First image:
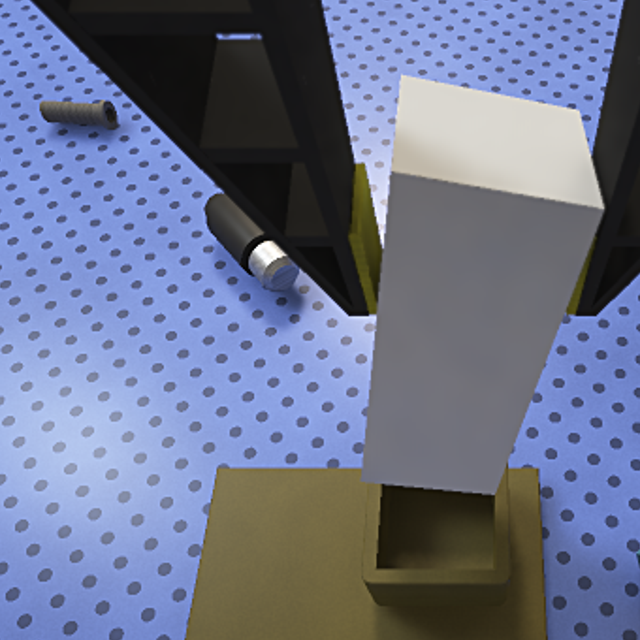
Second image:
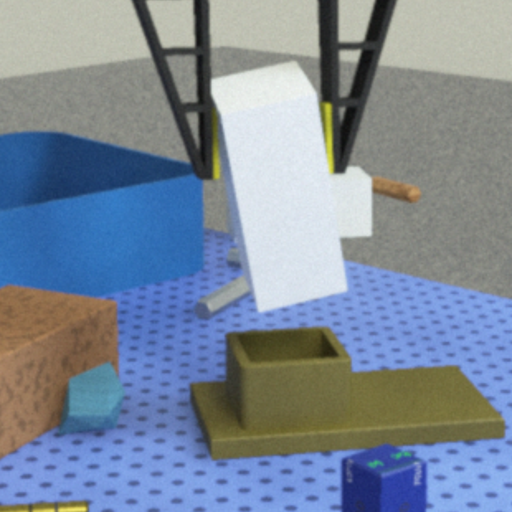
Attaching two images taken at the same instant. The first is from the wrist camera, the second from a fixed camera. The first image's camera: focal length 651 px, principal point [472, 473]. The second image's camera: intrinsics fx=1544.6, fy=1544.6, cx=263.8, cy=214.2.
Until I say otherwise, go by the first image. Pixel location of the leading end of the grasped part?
[430, 436]
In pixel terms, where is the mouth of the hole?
[437, 513]
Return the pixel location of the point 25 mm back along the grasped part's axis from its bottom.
[447, 359]
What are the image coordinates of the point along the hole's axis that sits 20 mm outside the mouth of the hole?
[433, 481]
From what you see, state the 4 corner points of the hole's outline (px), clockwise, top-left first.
[383, 462], [494, 462], [496, 569], [375, 569]
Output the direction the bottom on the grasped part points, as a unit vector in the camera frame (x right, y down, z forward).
[-0.19, 0.59, 0.78]
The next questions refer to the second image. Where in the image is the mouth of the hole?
[286, 345]
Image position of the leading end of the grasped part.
[293, 280]
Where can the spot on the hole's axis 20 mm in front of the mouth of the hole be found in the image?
[286, 289]
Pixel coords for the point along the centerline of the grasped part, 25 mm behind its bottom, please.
[282, 215]
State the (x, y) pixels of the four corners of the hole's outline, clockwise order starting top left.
[235, 334], [321, 329], [340, 356], [250, 362]
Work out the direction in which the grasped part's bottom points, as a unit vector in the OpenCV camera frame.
[0.16, 0.88, 0.45]
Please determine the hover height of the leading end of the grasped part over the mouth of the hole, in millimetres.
25.8
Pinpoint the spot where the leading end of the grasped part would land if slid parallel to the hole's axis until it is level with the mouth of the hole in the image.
[293, 353]
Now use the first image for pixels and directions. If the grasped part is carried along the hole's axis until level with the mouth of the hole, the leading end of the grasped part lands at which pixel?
[435, 482]
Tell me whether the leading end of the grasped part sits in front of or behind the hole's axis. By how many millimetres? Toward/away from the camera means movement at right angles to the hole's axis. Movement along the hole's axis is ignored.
9.1 mm behind
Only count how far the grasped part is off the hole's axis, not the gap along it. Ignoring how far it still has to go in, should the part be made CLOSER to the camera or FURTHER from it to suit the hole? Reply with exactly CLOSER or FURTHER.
CLOSER
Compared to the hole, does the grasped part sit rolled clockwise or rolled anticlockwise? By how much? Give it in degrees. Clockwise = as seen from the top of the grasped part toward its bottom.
0.0°
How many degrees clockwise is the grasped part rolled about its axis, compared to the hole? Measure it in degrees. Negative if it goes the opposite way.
0.0
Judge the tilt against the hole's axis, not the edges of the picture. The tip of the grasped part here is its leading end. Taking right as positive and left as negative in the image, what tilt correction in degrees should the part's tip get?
12.5°
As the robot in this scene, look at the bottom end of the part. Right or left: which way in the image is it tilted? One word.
left
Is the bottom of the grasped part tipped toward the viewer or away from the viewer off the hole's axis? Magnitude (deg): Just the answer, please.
9.9° toward
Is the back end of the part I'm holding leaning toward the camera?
No.
